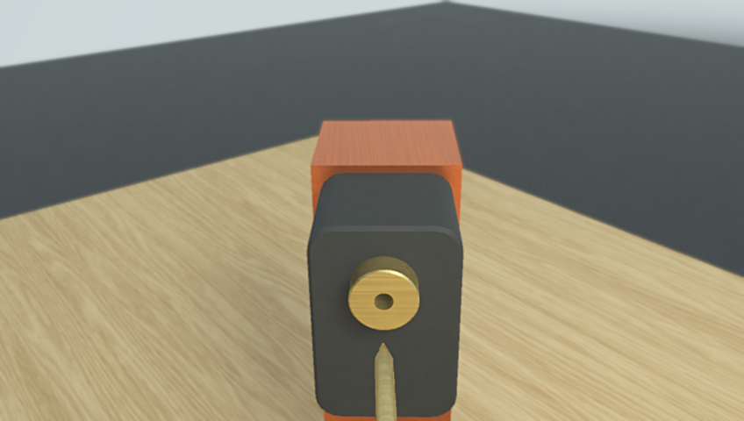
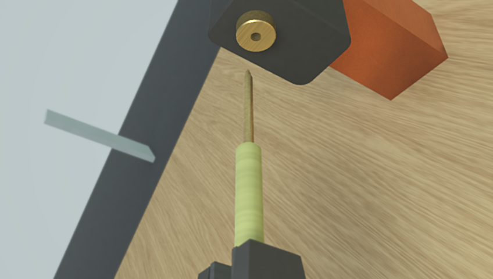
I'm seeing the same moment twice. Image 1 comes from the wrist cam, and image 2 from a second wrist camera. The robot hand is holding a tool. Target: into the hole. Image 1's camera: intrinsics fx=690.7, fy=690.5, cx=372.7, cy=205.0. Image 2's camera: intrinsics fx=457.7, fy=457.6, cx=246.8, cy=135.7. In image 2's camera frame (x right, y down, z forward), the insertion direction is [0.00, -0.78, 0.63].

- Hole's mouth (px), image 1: [383, 301]
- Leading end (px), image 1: [383, 344]
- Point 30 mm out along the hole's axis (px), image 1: [381, 385]
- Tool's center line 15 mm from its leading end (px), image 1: [385, 392]
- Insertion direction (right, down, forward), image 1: [0.03, -0.42, 0.91]
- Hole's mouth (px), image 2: [256, 36]
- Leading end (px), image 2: [247, 69]
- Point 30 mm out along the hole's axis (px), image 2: [256, 87]
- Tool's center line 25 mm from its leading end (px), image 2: [248, 116]
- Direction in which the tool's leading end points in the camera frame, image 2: [-0.01, -0.75, 0.66]
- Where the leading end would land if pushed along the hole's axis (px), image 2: [247, 32]
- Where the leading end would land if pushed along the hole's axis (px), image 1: [384, 286]
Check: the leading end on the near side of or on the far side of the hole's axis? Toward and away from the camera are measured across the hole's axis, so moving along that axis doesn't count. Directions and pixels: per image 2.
Near side
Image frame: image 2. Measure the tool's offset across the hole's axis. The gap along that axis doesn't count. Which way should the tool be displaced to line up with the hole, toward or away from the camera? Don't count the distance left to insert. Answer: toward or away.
away
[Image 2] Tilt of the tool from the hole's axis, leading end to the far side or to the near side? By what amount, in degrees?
Far side, 2.4°
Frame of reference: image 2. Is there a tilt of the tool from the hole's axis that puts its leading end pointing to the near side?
No
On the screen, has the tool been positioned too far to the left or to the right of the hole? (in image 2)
It has been positioned too far to the left.
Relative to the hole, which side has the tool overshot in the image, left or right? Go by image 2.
Left
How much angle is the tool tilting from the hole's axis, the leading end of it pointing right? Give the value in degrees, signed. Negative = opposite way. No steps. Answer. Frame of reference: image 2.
-0.5
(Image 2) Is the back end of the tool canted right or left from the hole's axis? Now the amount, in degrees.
Right, 0.5°
